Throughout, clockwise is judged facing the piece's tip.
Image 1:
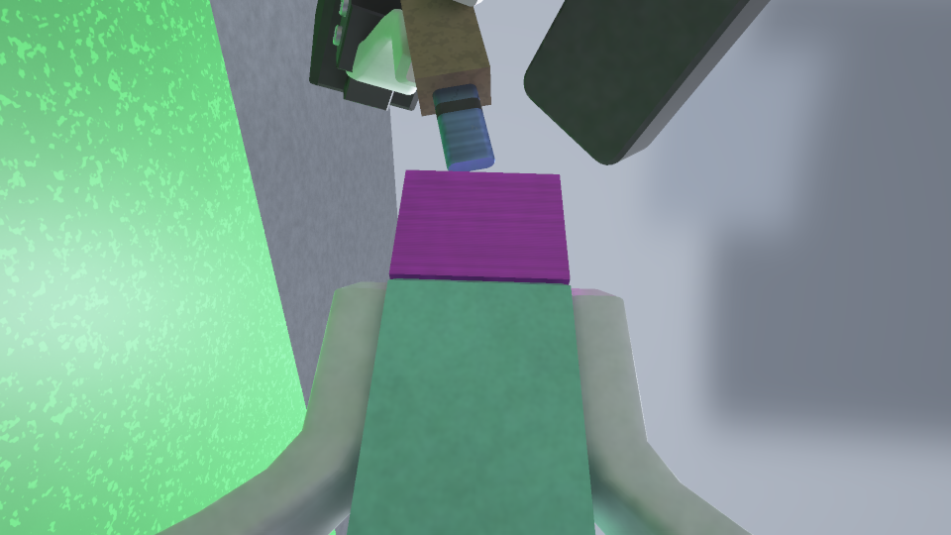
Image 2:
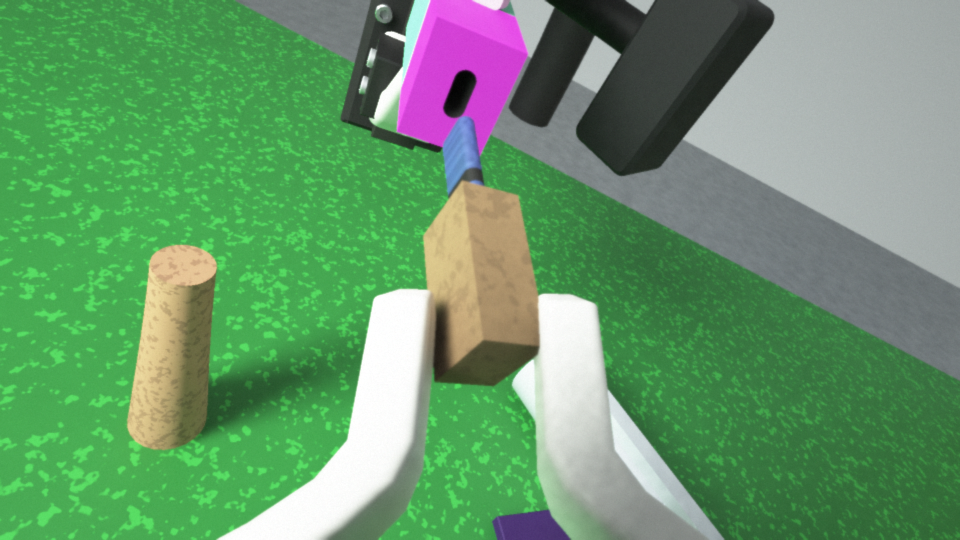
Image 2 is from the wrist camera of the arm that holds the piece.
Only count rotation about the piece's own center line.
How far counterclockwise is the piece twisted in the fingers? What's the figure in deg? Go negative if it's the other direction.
+28
